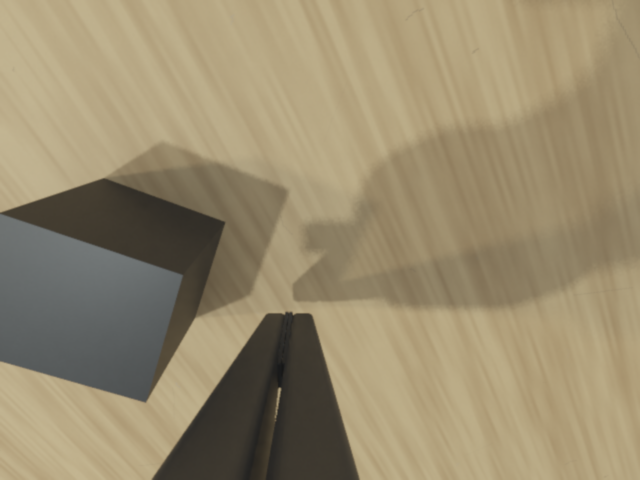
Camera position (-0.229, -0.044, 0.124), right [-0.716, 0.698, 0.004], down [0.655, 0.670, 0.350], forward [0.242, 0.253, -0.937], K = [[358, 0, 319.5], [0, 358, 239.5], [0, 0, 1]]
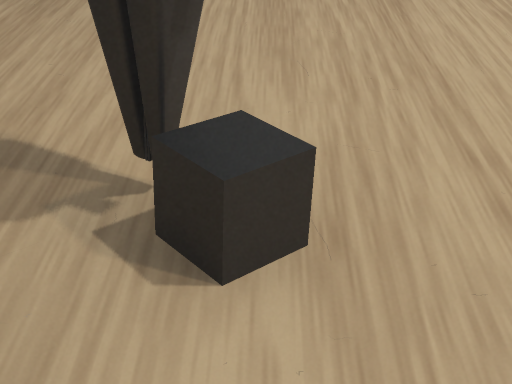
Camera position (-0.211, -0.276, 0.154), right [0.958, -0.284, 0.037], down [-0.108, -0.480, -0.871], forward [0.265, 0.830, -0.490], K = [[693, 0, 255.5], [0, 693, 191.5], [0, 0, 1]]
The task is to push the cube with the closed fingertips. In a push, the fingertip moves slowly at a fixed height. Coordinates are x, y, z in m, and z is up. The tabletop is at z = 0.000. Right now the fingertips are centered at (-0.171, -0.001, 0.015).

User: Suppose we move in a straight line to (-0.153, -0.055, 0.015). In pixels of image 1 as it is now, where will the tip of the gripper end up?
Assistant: (130, 254)

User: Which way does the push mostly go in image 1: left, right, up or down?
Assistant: left

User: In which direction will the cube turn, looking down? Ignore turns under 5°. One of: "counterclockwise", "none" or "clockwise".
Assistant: counterclockwise

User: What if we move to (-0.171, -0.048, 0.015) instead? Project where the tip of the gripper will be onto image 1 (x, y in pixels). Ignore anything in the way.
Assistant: (184, 231)

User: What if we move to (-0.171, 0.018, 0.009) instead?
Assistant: (323, 342)
